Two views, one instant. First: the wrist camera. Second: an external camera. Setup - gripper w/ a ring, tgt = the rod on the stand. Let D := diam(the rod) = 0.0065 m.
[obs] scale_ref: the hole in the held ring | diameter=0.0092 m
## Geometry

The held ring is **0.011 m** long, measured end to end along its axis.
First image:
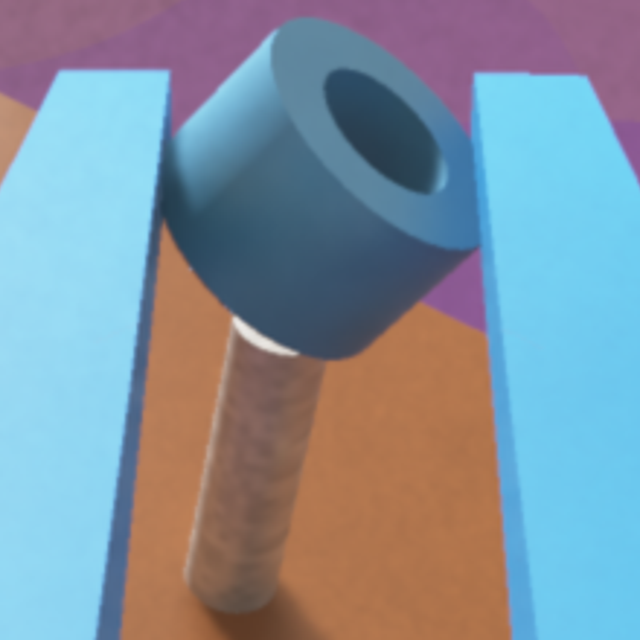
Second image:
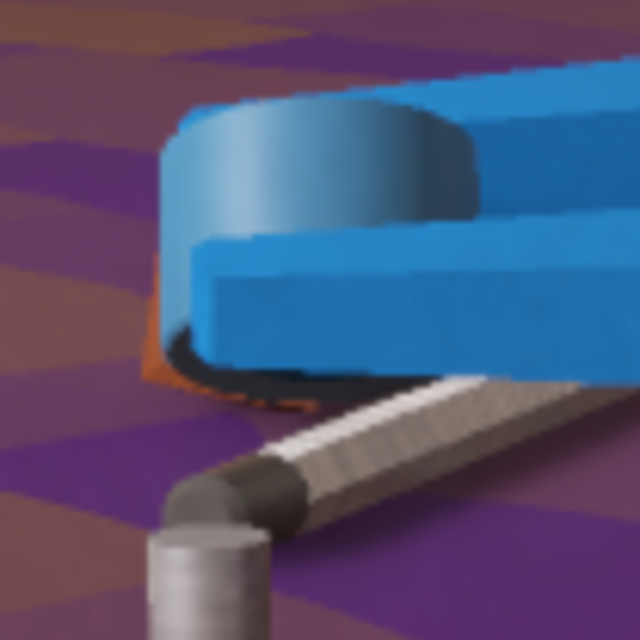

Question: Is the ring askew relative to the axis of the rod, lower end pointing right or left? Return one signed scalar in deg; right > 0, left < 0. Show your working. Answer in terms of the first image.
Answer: Lower end at (266, 246)
10 mm back along its center line: (375, 140)
If it were straight, that would be at (293, 107)
The difference has a component of 87.5 px right
At about 17.62 px/mm, that's 87.5 / 17.62 = 5.0 mm
Its rear end leans asin(5.0 / 10) = 30° that way, so its lower end points left
Final answer: -30
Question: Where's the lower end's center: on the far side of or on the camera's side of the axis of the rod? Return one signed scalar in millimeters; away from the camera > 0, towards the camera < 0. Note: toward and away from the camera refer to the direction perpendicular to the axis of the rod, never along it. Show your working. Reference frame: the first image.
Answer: The first image: lower end at (266, 246), rod at (283, 320)
The second image: lower end at (322, 351), rod at (208, 536)
Let g be the gap along the axis, d the offset away from the first image's camera, and s the offset to the right in the first image
s ≈ -2.0 mm
In the first image it looks 4.1 mm out along the axis: 0.78 g + 0.62 d + 0.01 s = 4.1
In the second image it looks 6.2 mm across the axis (right is positive): -1.0 d + 0.08 s = 6.2
Solving: g = 10.3 mm, d = -6.4 mm
Final answer: -6.4
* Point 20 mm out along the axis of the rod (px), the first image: (337, 60)
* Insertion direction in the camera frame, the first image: [-0.15, 0.82, 0.56]
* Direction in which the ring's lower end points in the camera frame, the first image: [-0.62, 0.63, 0.47]
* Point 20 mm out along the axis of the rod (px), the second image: (200, 166)
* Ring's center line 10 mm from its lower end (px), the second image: (318, 175)
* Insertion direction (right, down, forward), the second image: [0.04, 0.98, 0.18]
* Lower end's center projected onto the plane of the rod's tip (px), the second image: (325, 543)
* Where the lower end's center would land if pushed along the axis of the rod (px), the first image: (240, 377)
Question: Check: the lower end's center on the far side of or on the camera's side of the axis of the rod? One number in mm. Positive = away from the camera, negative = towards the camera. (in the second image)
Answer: -2.4
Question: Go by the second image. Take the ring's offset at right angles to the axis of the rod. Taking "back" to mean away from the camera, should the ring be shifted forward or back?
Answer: back
